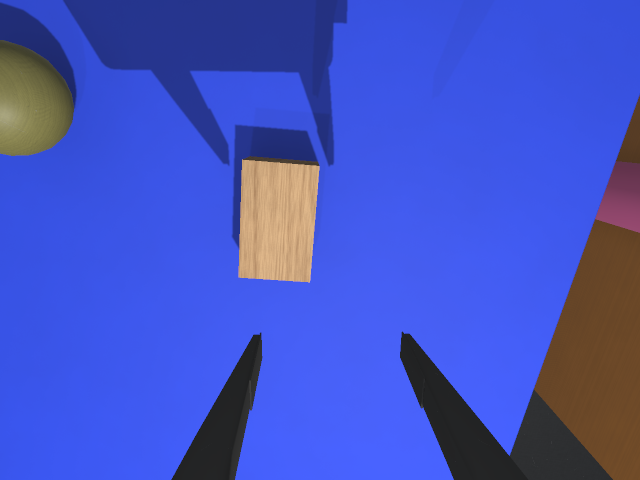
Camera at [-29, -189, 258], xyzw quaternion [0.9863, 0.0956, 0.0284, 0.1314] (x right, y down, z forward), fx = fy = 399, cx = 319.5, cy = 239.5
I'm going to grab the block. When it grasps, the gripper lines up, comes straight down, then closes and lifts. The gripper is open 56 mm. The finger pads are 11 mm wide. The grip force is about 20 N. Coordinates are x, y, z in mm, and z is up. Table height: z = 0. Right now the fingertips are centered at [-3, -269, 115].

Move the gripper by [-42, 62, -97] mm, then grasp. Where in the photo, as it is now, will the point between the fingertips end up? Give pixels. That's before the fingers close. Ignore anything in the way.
[274, 155]

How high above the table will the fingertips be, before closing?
18 mm

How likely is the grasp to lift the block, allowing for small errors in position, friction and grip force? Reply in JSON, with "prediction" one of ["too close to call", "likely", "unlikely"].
{"prediction": "too close to call"}

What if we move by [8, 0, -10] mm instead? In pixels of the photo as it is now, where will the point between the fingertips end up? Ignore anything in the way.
[348, 336]

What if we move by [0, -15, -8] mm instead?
[323, 366]
